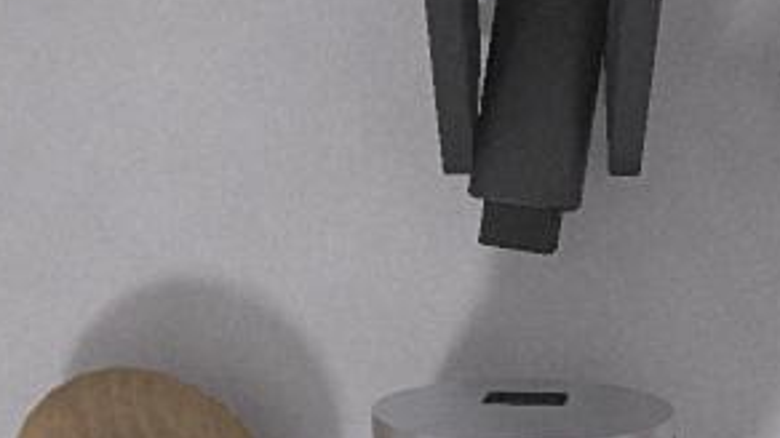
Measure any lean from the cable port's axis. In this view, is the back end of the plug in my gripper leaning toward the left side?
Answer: No
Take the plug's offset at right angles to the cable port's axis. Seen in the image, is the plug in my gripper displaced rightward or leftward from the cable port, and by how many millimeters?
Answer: Leftward, 1.2 mm
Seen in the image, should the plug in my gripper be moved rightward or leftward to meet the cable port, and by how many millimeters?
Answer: Rightward, 1.2 mm
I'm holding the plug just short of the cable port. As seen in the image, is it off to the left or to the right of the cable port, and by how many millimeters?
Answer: To the left, 1.2 mm
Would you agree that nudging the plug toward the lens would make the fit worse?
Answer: No
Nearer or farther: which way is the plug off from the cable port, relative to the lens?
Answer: Farther
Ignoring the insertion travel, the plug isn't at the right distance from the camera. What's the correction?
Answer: Bring it closer to the camera.
